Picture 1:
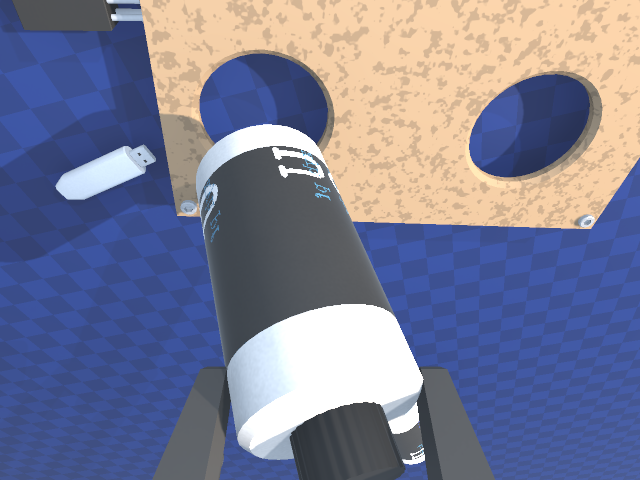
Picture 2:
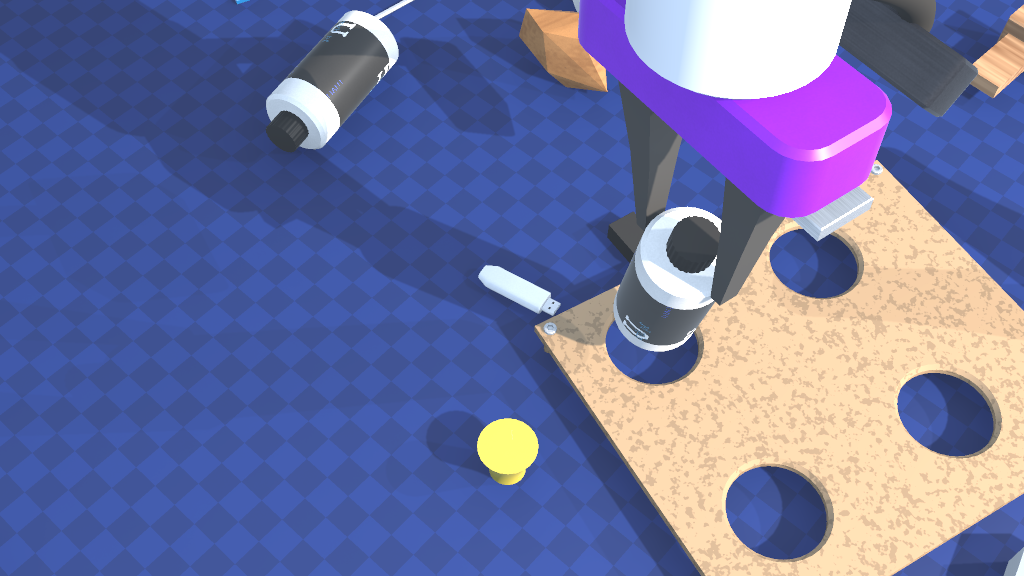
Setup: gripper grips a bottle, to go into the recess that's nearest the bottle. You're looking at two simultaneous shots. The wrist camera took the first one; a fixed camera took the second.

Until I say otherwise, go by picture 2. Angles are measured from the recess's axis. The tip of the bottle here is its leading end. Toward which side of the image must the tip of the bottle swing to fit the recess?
Right
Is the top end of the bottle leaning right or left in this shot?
Right.
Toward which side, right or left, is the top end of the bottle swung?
right
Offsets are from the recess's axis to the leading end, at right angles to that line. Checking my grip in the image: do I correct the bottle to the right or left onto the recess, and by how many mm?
Right, 2 mm
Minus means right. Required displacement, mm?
-2 mm
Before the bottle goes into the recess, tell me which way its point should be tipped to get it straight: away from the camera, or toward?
Toward
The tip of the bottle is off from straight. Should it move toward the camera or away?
toward
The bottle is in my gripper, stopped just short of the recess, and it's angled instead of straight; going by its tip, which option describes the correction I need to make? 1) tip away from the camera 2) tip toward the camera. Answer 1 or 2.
2
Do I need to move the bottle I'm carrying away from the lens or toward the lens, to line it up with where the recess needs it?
I need to move it away from the lens.
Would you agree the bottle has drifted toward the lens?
Yes
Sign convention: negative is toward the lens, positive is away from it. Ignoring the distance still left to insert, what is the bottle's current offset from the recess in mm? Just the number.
-2
